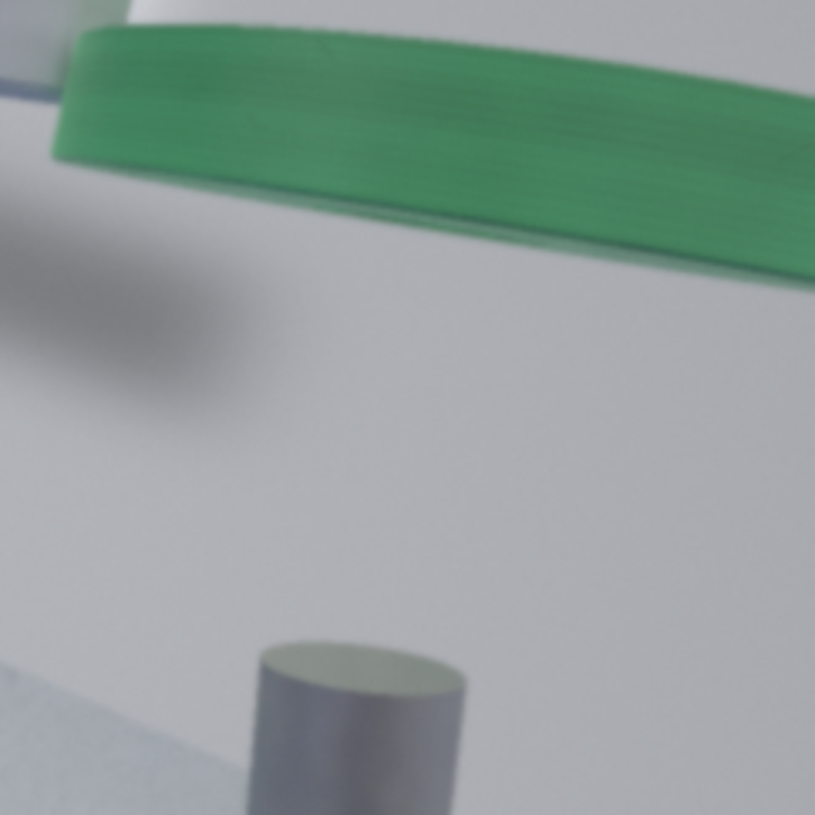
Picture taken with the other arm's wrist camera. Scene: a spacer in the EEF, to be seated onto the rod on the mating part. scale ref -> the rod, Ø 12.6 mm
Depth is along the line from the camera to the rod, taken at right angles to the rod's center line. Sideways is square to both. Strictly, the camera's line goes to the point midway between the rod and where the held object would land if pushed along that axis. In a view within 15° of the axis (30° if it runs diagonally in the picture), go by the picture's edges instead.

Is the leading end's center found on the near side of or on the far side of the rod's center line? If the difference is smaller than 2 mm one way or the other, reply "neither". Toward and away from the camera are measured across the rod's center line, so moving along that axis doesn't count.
Near side
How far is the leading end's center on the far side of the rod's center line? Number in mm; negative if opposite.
-5.3
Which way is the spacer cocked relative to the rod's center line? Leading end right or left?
Left
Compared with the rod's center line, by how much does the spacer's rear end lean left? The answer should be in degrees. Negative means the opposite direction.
-11.0
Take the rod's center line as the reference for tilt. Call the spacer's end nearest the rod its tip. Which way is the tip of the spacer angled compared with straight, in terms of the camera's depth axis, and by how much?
Away from the camera, 2.0°
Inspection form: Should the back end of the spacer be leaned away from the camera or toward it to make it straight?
The back end should be leaned 2.0° away from the camera.
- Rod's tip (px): (360, 666)
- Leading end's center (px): (422, 224)
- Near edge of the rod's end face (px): (357, 691)
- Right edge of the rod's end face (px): (467, 680)
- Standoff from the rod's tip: 28.8 mm
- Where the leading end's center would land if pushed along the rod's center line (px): (373, 689)
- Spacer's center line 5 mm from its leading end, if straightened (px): (431, 137)
